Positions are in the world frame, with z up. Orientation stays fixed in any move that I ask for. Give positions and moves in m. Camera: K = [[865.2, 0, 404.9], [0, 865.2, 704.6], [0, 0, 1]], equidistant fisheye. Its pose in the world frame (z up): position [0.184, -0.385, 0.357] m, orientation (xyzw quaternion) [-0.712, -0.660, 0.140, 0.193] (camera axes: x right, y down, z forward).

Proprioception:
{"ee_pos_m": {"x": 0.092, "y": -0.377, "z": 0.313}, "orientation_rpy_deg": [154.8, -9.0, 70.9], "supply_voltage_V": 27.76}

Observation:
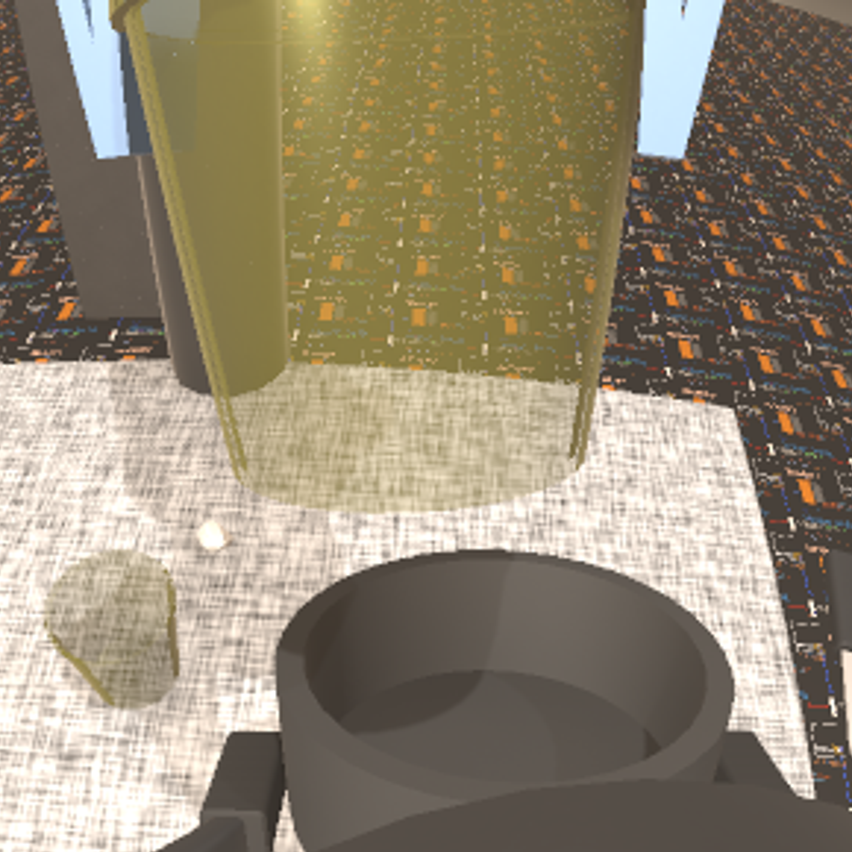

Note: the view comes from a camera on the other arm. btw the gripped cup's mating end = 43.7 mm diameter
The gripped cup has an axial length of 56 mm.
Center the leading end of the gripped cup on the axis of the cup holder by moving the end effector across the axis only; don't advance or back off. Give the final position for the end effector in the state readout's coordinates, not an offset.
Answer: {"x": 0.093, "y": -0.363, "z": 0.314}
